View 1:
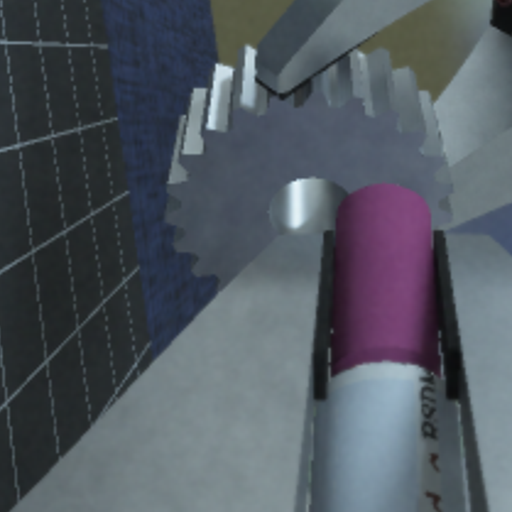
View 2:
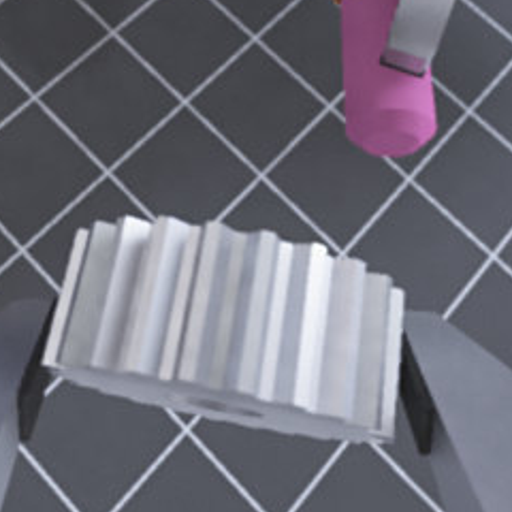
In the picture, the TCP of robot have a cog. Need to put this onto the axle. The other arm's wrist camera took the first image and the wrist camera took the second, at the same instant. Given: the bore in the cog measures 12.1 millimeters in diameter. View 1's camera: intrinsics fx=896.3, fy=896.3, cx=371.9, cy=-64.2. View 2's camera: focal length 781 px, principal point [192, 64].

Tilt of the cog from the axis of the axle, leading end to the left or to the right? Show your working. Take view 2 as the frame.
Leading end at [235, 274]
10 mm back along its center line: [221, 356]
If it were straight, that would be at [231, 357]
The difference has a component of 10.8 px to the left
At about 8.34 px/mm, that's 10.8 / 8.34 = 1.3 mm
Its rear end leans asin(1.3 / 10) = 7° that way, so its leading end points to the right
Final answer: right

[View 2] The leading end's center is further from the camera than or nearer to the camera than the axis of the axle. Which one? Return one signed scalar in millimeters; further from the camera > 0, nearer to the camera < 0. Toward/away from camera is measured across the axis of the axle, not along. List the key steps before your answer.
View 2: leading end at [235, 274], axle at [391, 144]
View 1: leading end at [311, 211], axle at [383, 203]
Let g be the gap along the axis, d the offset away from view 2's camera, and s the offset to the right in view 2
s ≈ -19.5 mm
In view 2 it looks 15.3 mm out along the axis: 0.89 g + 0.45 d + 0.05 s = 15.3
In view 1 it looks -10.3 mm across the axis (right is positive): -0.99 d + 0.15 s = -10.3
Solving: g = 14.5 mm, d = 7.4 mm
Final answer: 7.4

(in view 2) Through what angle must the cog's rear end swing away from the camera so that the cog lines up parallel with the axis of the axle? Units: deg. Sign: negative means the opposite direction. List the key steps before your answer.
Leading end at [235, 274]
10 mm back along its center line: [221, 356]
If it were straight, that would be at [231, 357]
The difference has a component of 1.3 px further from the camera
At about 2.1 px/mm, that's 1.3 / 2.1 = 0.6 mm
Its rear end leans asin(0.6 / 10) = 3° that way, so its leading end points nearer to the camera
Final answer: -3
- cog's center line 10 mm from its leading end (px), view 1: [310, 165]
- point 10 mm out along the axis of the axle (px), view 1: [382, 141]
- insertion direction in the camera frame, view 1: [0.00, 0.54, -0.84]
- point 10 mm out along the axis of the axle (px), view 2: [397, 221]
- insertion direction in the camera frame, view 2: [0.07, -0.84, 0.54]
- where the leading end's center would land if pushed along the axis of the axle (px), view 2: [239, 169]
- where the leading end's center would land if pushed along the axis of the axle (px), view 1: [304, 300]
